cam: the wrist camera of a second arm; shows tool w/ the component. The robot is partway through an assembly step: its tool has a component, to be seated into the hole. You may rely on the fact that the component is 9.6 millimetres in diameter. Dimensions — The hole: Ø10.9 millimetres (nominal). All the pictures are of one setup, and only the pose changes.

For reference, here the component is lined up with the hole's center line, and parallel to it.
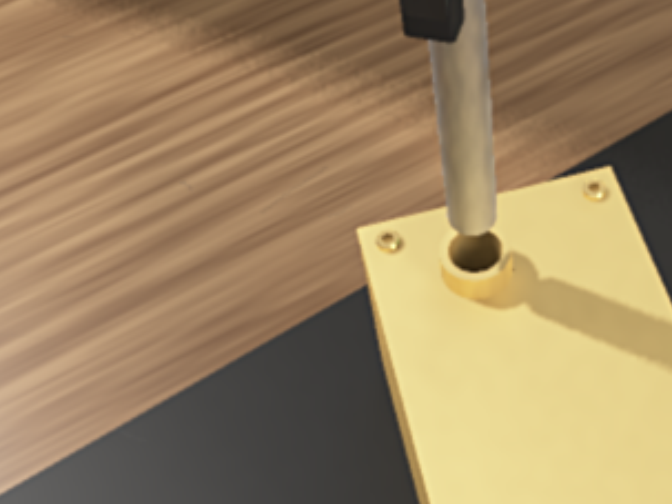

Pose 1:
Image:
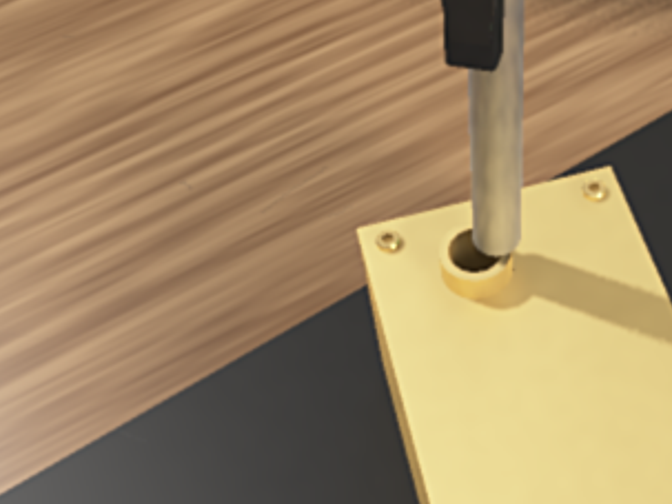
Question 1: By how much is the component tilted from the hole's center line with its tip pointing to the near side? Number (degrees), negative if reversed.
+2
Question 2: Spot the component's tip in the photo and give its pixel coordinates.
(496, 236)
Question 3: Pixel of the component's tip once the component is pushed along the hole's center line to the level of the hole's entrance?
(497, 241)

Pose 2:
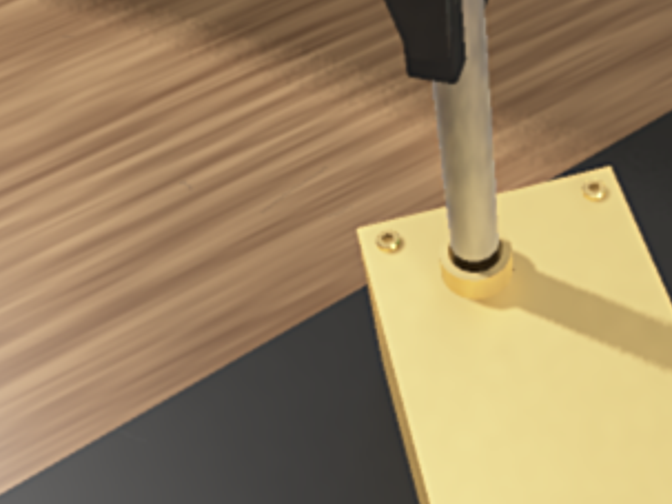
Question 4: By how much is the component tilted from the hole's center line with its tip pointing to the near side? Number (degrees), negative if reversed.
-1
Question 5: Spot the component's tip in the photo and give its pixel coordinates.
(474, 240)
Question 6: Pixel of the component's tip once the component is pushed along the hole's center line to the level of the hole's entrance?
(475, 250)

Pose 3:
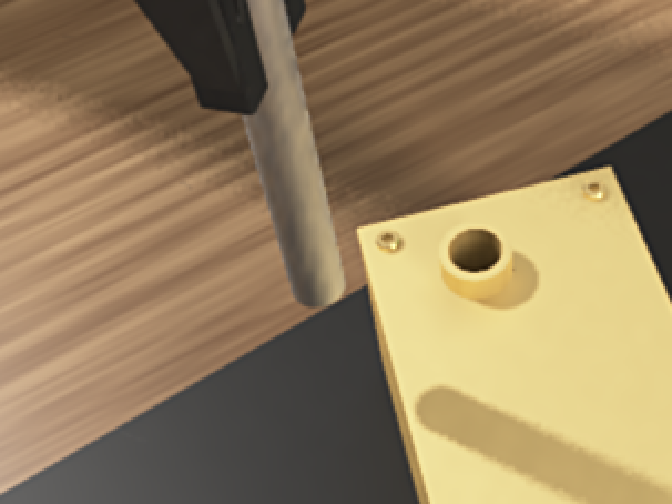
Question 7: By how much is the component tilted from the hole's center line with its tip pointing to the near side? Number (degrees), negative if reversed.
0
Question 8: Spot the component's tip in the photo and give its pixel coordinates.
(318, 285)
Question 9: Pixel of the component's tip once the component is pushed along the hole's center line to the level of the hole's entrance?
(332, 341)

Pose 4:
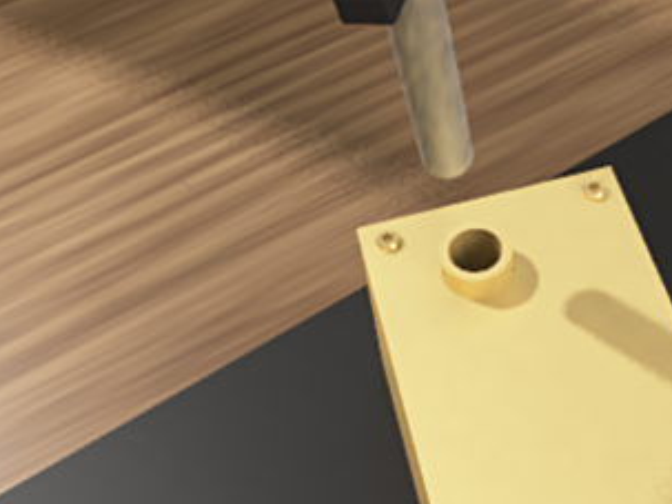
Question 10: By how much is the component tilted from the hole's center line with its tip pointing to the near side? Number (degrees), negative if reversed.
-10
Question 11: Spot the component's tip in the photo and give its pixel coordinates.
(447, 155)
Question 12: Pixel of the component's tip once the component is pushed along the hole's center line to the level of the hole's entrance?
(455, 237)

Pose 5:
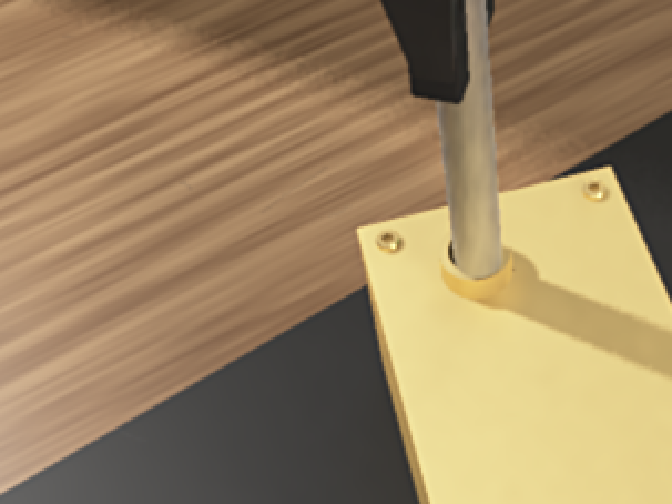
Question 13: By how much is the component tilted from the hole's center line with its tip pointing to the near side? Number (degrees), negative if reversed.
0
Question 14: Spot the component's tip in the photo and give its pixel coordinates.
(478, 257)
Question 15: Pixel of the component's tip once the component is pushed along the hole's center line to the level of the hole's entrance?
(478, 258)
